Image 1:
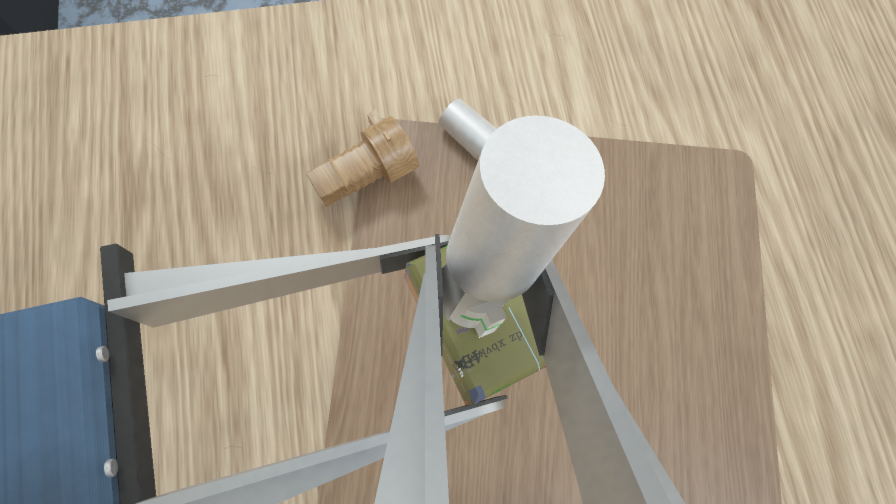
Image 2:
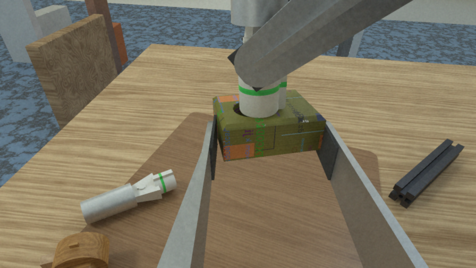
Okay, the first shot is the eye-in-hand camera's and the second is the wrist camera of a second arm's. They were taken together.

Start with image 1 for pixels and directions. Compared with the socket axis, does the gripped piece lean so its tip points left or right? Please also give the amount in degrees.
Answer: 1 degree right
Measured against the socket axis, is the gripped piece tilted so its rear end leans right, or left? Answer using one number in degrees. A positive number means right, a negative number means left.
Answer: -1
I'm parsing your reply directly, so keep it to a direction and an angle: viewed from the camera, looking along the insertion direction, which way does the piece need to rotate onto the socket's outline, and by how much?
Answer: counterclockwise 3°
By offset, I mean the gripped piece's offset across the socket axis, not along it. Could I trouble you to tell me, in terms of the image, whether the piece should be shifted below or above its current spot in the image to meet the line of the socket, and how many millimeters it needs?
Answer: Above, 3.6 mm
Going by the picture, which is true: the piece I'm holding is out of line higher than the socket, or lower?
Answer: lower
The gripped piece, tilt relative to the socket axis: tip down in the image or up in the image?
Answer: Down
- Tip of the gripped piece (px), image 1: (469, 299)
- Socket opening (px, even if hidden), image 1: (473, 289)
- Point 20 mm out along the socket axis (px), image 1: (485, 272)
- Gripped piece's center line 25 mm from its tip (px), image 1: (482, 276)
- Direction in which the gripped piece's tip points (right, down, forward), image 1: [-0.10, 0.35, 0.93]
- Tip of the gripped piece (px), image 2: (258, 109)
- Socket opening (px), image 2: (252, 108)
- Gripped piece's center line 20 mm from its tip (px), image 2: (258, 70)
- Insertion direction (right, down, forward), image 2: [0.01, 0.86, 0.52]
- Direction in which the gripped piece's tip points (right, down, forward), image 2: [0.04, 0.85, 0.53]
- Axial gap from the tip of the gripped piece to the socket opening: 0.5 mm
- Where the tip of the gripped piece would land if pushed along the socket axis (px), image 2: (258, 110)
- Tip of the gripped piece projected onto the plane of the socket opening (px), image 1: (469, 299)
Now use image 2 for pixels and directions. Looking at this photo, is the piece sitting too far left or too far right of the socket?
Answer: It's sitting too far right.
